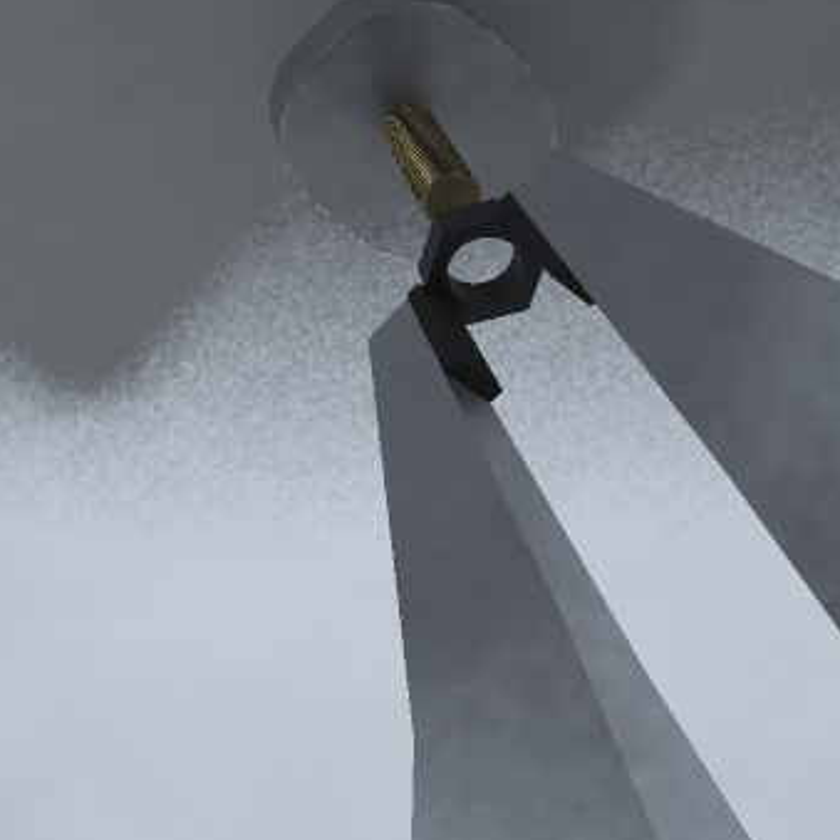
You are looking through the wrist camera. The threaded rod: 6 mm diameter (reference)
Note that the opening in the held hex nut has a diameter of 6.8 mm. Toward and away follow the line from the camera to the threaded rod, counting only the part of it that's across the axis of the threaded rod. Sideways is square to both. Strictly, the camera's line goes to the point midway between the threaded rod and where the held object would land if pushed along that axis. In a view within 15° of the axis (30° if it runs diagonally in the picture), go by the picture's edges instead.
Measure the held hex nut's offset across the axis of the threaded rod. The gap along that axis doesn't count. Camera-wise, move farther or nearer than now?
Nearer
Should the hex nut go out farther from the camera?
No
